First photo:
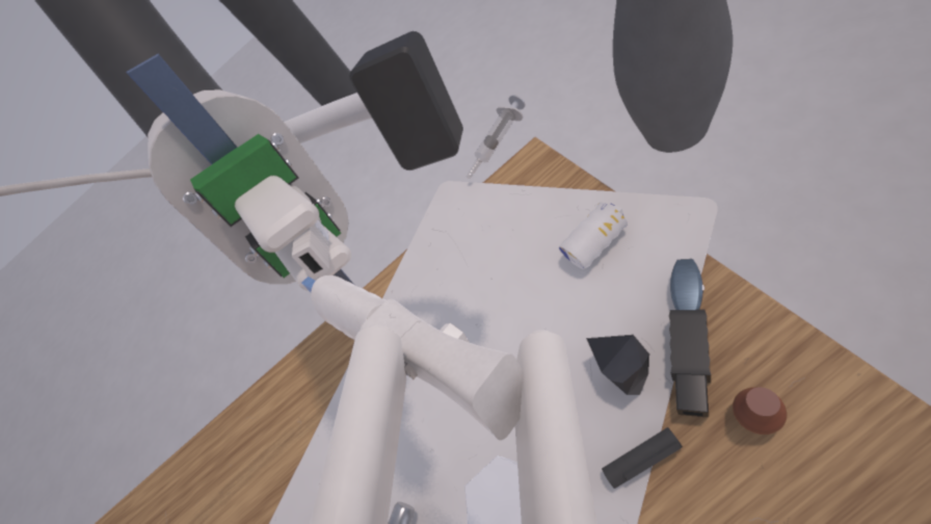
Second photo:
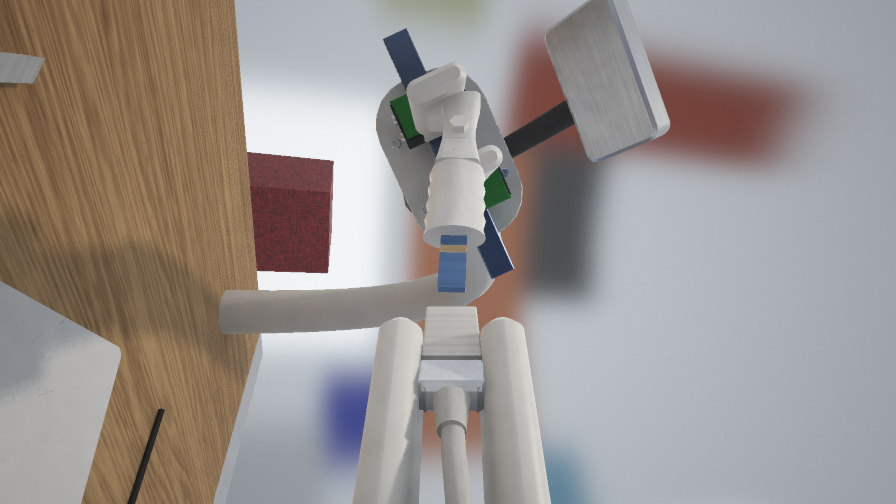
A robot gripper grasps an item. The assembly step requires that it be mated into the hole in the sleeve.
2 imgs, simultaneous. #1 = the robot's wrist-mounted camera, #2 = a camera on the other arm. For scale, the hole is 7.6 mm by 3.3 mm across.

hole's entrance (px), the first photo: [311, 263]
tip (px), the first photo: [311, 287]
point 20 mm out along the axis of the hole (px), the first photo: [309, 304]
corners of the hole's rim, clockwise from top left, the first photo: [298, 257], [308, 251], [323, 269], [314, 274]
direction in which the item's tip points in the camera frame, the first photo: [-0.68, -0.21, 0.71]
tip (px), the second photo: [451, 289]
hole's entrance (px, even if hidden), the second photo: [451, 319]
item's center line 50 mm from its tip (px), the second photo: [458, 150]
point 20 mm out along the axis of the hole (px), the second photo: [451, 277]
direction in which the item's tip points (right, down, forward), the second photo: [-0.04, 0.82, -0.57]
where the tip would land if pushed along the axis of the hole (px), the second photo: [451, 317]
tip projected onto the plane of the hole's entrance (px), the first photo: [312, 262]
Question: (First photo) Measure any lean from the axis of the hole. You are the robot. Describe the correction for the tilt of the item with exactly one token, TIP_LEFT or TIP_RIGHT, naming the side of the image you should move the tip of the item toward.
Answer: TIP_RIGHT
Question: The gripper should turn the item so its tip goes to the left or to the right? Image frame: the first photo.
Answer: So the tip goes to the right.
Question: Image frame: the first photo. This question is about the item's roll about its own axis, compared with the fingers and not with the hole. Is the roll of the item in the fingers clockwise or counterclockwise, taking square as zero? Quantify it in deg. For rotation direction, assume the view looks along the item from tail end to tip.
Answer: counterclockwise, 36°
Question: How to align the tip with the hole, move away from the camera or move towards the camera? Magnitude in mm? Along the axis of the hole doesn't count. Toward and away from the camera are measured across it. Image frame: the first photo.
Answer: away, 0.2 mm
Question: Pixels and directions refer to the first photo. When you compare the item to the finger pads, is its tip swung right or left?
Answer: left
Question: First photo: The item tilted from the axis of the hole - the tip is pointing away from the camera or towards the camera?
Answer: away
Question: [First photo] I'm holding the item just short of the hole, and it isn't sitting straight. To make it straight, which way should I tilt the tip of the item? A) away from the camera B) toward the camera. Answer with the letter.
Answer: B
